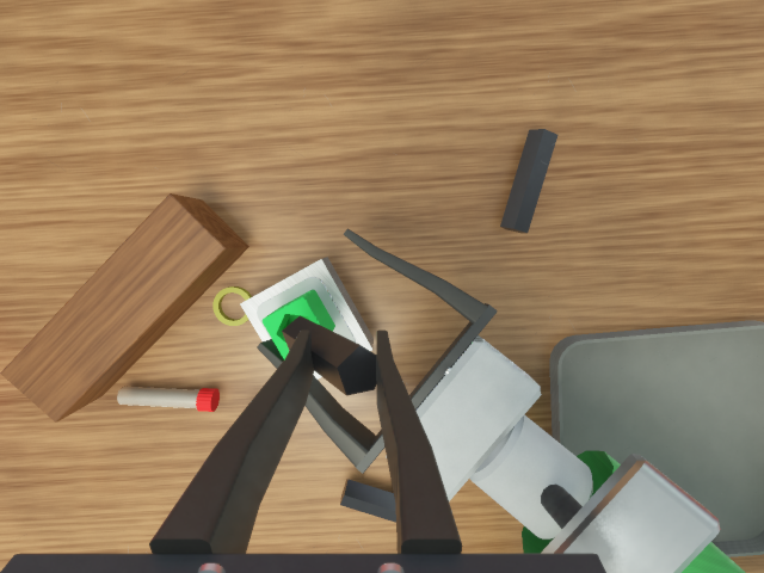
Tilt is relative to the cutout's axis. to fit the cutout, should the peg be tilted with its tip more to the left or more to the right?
right
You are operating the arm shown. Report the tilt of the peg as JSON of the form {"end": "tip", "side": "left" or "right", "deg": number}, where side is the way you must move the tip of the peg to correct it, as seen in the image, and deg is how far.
{"end": "tip", "side": "right", "deg": 30.3}
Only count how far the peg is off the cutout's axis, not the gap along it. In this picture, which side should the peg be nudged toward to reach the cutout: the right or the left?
It should be nudged toward the left.
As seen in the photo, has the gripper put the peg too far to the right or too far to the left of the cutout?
It has put it too far to the right.
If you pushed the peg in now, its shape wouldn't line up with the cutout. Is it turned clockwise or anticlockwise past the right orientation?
It's turned clockwise past it.
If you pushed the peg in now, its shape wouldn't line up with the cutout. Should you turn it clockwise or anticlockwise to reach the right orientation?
Turn it anticlockwise.
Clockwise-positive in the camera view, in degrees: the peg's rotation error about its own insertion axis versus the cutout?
28.7°
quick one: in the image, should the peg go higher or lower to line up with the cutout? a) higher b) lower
b
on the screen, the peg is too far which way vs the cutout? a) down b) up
b
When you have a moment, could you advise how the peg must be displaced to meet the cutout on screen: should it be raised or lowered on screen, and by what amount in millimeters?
Lowered, 3.7 mm
